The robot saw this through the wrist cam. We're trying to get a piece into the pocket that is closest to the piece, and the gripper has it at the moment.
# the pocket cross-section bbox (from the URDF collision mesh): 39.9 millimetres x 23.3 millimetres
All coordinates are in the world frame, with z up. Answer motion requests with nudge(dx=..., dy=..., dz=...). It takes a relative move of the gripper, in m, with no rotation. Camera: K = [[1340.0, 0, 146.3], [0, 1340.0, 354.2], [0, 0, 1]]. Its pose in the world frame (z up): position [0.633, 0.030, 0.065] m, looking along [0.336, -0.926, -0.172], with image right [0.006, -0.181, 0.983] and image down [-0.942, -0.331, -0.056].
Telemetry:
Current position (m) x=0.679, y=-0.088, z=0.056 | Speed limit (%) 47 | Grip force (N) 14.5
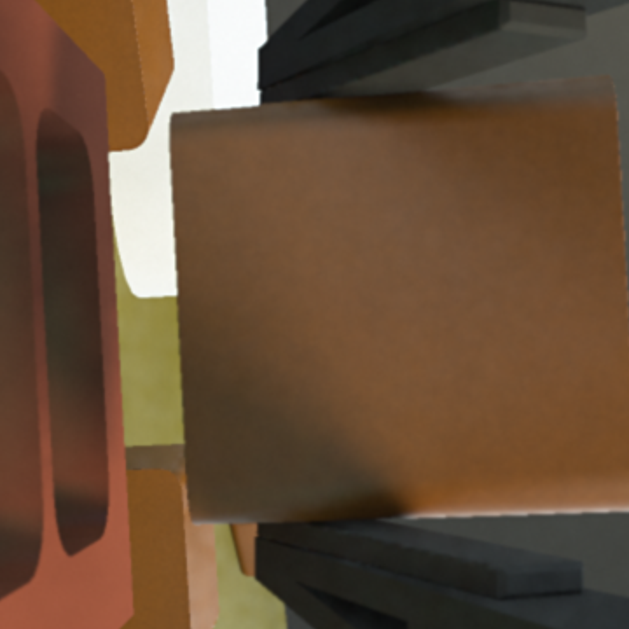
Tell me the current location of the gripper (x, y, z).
x=0.679, y=-0.088, z=0.056
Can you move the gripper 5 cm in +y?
nudge(dx=0.000, dy=0.050, dz=0.000)
